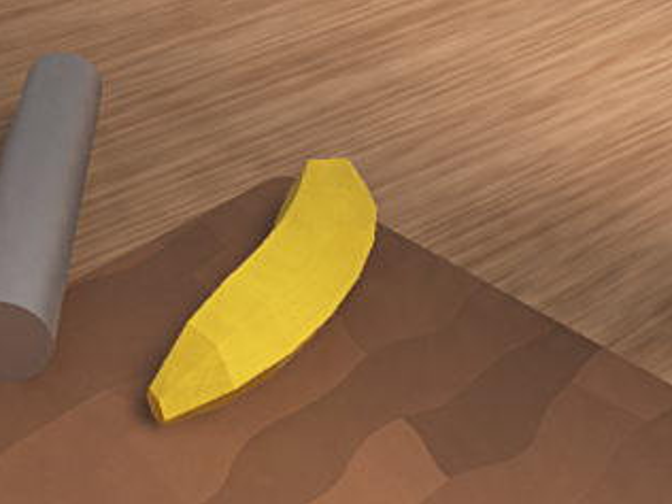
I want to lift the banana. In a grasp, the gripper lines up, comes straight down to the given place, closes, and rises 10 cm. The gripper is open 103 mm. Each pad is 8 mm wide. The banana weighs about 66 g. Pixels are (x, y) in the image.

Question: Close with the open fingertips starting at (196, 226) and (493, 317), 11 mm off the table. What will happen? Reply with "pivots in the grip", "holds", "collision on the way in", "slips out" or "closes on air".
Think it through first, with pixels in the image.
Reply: Way in: clear.
The fingers overlap it by 17 mm from their tips.
Width at the pads: 33 mm
Once gripped, the pads press on it about 5° from head-on.
Weight: about 66 g
Center of mass: (293, 265), 7 mm horizontally from the middle of where it's gripped
The pads can hold that.
Answer: holds
